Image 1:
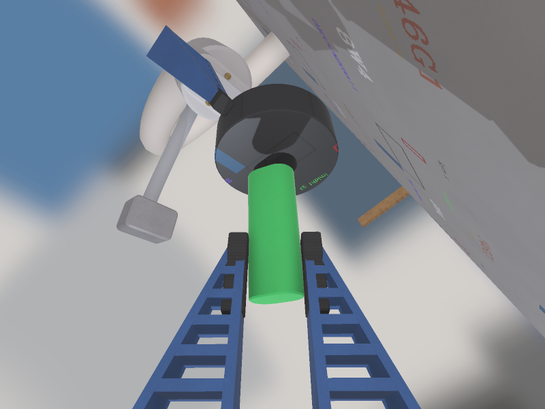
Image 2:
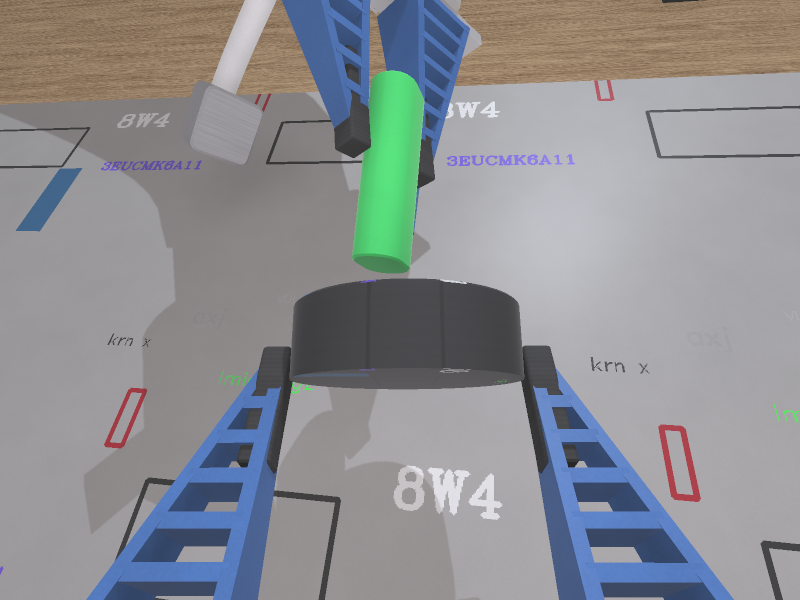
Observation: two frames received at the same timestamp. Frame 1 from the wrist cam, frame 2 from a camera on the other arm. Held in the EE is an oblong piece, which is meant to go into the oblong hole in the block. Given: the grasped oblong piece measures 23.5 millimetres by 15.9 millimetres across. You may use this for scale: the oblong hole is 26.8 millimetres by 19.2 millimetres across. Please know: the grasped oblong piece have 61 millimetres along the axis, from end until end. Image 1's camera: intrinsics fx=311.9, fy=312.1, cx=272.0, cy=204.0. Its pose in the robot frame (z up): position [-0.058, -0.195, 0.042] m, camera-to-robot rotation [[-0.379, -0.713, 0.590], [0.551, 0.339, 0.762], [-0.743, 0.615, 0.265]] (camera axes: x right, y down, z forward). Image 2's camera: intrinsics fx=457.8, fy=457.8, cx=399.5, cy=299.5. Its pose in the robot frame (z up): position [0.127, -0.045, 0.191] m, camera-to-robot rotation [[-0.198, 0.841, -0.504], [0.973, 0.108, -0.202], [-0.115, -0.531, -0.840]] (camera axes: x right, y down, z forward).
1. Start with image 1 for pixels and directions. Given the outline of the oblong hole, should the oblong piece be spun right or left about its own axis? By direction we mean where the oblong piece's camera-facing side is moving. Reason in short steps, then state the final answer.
Across its tip, its midline runs from [251, 180] to [290, 168]
Matched to the oblong hole, that would run from [255, 183] to [287, 164]
So it's rolled about 18° right
Answer: Left
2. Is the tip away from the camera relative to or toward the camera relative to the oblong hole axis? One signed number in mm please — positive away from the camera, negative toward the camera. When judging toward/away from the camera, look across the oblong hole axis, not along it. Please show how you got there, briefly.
Image 1: tip at [270, 174], oblong hole at [275, 168]
Image 2: tip at [381, 265], oblong hole at [416, 307]
Let g be the gap along the axis, d the offset away from image 1's camera, and s the offset to the right in image 1
s ≈ -2.5 mm
In image 1 it looks 2.8 mm out along the axis: 0.73 g + 0.69 d + 0.01 s = 2.8
In image 2 it looks -11.1 mm across the axis (right is positive): 0.77 d + 0.63 s = -11.1
Solving: g = 15.6 mm, d = -12.4 mm
Answer: -12.4
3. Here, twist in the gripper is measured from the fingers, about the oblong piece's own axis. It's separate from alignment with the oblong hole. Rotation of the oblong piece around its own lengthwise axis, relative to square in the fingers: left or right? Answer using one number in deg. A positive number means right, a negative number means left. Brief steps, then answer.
Across its tip, its midline runs from [251, 180] to [290, 168]
Square in the fingers, that would run from [248, 175] to [292, 173]
So it's rolled about 25° left
Answer: -25
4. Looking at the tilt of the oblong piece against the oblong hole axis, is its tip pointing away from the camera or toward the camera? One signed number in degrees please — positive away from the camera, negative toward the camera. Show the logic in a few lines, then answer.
If it were straight, the oblong piece would be seen about 48° from end-on
It's seen about 55° from end-on
Its back end leans 55 - 48 = 7° away from the camera, so its tip points toward the camera
Answer: -7
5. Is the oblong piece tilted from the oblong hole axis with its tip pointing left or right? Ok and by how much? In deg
Right, 1°
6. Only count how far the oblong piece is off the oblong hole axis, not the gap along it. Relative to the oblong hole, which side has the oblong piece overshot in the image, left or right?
Left
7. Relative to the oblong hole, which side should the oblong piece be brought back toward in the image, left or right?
Right
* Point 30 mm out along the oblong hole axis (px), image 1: [278, 212]
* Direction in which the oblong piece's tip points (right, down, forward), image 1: [-0.04, -0.87, 0.49]
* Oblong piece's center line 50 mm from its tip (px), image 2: [395, 121]
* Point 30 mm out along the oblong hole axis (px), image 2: [415, 215]
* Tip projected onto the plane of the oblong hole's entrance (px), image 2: [381, 312]
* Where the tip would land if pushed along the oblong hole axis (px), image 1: [269, 152]
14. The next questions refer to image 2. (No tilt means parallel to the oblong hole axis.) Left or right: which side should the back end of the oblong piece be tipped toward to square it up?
Left
